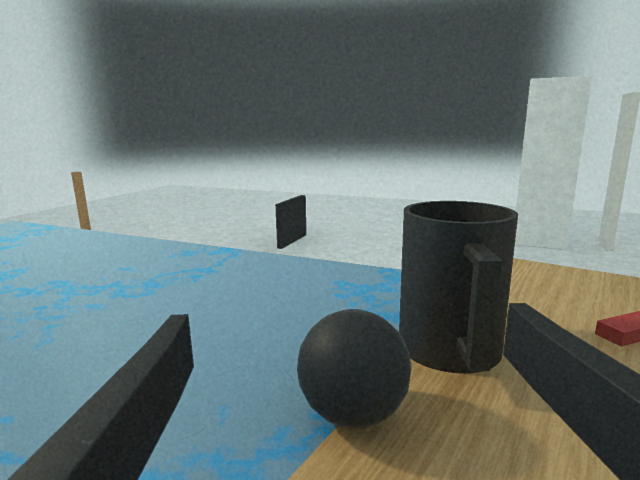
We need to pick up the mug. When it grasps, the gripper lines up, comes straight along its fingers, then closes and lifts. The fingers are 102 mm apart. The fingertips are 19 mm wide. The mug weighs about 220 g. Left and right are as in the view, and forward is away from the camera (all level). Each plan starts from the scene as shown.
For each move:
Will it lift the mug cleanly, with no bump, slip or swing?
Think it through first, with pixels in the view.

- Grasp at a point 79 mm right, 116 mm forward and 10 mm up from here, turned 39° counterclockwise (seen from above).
Open fingertips: (421, 235) and (515, 206)
Their height above the table: 105 mm
Way in: a finger hits the mug at (516, 212).
Answer: No

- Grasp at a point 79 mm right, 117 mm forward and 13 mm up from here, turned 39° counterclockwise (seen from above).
Open fingertips: (420, 229) and (514, 201)
Their height above the table: 108 mm
Way in: a finger hits the mug at (516, 212).
Answer: No

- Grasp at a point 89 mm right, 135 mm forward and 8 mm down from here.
Open fingertips: (396, 242) and (556, 237)
Their height above the table: 87 mm
Way in: clear.
The fingers overlap it by 40 mm from their tips.
Width at the pads: 32 mm
Once gripped, the pads press on it head-on.
Weight: about 220 g
Center of mass: (455, 292)
The pads can hold that.
Answer: Yes

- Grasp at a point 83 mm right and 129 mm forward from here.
Open fingertips: (389, 233) and (554, 228)
Their height above the table: 95 mm
Way in: clear.
The fingers overlap it by 34 mm from their tips.
Width at the pads: 11 mm
Once gripped, the pads press on it head-on.
Weight: about 220 g
Center of mass: (455, 292)
The pads can hold that.
Answer: Yes

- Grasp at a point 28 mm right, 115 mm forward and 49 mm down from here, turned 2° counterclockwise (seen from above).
Open fingertips: (300, 320) and (464, 311)
Their height above the table: 46 mm
Way in: a finger hits the ball at (304, 372).
Answer: No
